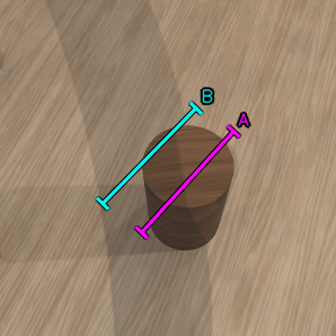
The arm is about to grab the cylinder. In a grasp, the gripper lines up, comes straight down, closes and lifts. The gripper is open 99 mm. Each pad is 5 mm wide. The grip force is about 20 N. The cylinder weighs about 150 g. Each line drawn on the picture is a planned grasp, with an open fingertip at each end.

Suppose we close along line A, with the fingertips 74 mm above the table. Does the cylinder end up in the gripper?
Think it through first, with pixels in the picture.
Open fingertips: (141, 232) and (233, 131)
Way in: clear.
The fingers overlap it by 20 mm from their tips.
Width at the pads: 58 mm
Once gripped, the pads press on it head-on.
Weight: about 150 g
Center of mass: (186, 193), 2 mm horizontally from the middle of where it's gripped
The pads can hold that.
Answer: Yes
